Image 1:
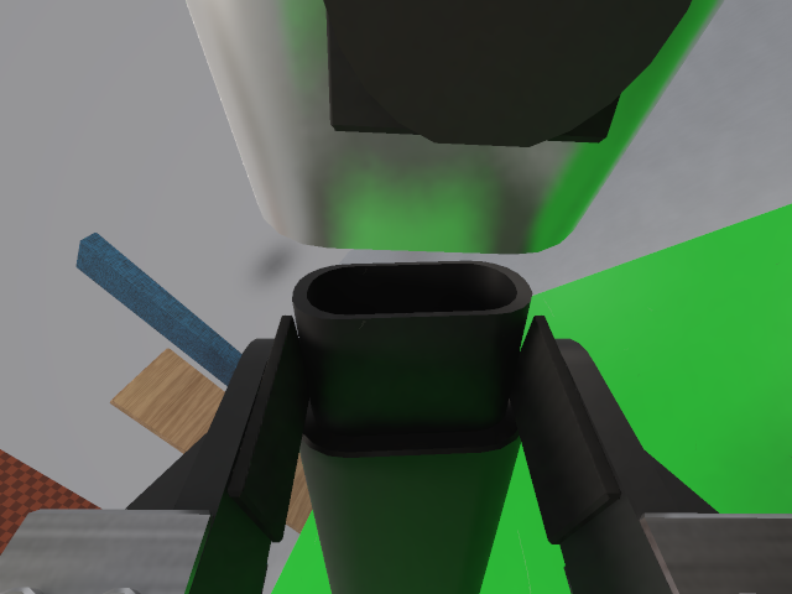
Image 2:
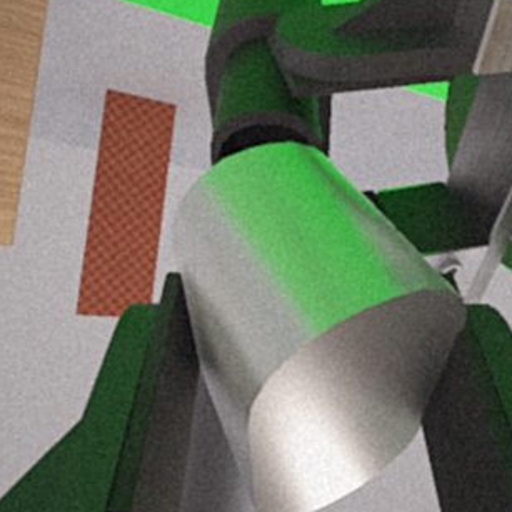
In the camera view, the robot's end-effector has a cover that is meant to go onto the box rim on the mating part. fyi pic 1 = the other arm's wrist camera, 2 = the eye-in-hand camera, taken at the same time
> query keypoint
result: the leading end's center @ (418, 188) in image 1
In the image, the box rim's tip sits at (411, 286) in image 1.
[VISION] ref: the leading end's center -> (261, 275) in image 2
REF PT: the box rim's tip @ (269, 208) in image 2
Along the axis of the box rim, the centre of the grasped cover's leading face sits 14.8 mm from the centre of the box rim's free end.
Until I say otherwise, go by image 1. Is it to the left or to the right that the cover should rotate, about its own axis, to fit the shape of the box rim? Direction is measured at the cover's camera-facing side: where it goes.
right

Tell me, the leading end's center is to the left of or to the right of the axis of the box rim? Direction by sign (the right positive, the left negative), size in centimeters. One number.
0.06

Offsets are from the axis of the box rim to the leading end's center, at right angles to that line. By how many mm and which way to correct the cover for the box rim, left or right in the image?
0.6 mm left

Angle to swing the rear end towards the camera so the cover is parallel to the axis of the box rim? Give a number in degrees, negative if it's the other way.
-25

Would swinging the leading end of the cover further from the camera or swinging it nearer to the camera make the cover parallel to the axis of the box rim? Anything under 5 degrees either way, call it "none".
nearer

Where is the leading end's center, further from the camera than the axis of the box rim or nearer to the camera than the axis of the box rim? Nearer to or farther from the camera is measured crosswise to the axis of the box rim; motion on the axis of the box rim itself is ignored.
further
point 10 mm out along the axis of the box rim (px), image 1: (412, 224)
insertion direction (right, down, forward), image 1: [0.01, 0.86, 0.51]
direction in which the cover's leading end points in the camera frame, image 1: [-0.03, 0.57, 0.82]
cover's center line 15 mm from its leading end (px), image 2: (310, 358)
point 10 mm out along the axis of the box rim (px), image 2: (268, 253)
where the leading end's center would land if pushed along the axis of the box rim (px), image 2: (264, 205)
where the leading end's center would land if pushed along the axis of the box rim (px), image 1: (415, 283)

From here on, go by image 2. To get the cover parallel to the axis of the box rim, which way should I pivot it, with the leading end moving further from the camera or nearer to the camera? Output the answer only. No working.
nearer
